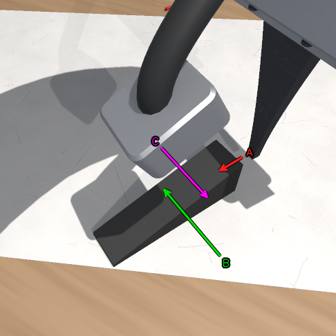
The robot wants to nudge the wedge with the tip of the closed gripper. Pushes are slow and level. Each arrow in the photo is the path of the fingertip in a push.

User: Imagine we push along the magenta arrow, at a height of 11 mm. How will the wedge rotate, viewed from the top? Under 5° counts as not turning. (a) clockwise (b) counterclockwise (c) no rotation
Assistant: a
